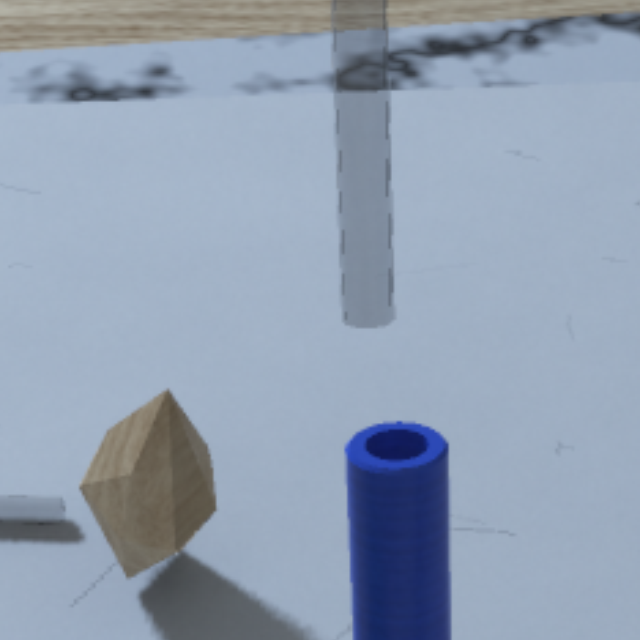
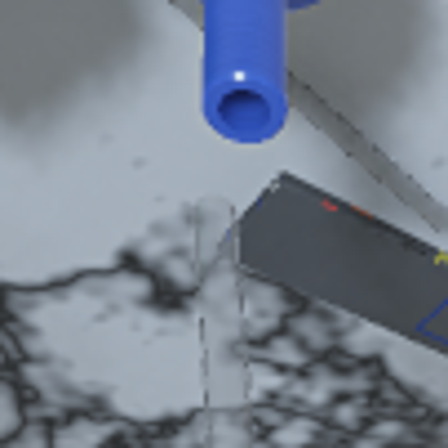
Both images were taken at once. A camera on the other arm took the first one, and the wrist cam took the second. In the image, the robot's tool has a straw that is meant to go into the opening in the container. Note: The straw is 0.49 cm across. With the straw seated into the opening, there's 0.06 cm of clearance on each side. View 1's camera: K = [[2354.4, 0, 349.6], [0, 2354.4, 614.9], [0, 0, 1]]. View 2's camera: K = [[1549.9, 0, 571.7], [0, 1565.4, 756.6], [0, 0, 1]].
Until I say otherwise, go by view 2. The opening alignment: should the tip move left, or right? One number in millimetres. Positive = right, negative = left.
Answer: 3.3
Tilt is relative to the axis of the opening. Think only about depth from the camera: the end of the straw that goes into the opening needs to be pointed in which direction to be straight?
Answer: Toward the camera
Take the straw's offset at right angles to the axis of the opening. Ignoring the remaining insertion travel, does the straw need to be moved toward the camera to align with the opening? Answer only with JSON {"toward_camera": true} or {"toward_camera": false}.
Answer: {"toward_camera": true}
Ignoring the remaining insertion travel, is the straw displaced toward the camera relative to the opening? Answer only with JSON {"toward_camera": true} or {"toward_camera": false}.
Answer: {"toward_camera": false}
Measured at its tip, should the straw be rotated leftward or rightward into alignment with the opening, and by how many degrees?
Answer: Rightward, 3°
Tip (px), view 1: (368, 319)
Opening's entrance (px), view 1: (396, 444)
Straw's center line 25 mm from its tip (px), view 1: (360, 45)
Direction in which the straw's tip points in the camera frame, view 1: [0.03, 0.90, 0.44]
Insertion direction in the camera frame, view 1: [0.04, 0.83, 0.55]
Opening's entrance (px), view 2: (244, 111)
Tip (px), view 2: (214, 212)
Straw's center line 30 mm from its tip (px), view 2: (227, 393)
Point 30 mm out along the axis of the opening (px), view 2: (244, 300)
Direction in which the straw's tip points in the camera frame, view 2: [-0.17, -0.82, 0.55]
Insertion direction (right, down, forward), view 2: [-0.10, -0.88, 0.47]
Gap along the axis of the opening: 15.0 mm
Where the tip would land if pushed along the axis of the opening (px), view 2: (216, 122)
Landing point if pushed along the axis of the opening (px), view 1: (373, 461)
